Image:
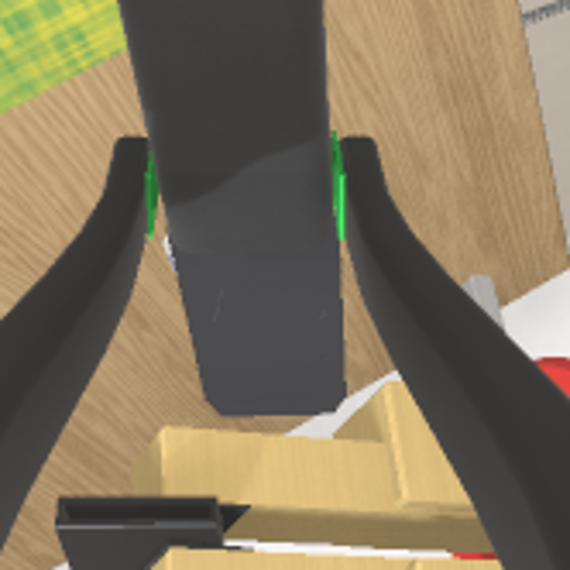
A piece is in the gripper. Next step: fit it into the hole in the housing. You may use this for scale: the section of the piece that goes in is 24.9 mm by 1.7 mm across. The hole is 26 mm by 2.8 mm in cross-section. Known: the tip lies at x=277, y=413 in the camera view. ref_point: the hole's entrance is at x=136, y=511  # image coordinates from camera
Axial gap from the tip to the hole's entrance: 4.8 mm
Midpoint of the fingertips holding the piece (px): x=245, y=160
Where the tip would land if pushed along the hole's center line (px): x=278, y=425
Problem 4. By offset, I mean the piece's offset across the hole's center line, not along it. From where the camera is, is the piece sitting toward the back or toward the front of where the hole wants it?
back
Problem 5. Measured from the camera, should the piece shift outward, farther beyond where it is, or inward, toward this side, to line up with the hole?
Inward
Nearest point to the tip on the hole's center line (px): x=133, y=500
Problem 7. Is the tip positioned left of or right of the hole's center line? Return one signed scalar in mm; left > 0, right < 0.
-27.3
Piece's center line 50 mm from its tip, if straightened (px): x=271, y=268
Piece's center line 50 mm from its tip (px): x=259, y=275
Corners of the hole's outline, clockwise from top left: x=63, y=503, x=210, y=502, x=210, y=518, x=62, y=519
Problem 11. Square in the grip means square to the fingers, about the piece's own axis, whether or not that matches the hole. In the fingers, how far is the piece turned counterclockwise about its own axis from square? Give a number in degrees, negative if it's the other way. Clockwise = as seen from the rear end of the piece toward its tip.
0
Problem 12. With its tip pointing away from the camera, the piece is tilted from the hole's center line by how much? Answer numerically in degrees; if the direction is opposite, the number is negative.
1
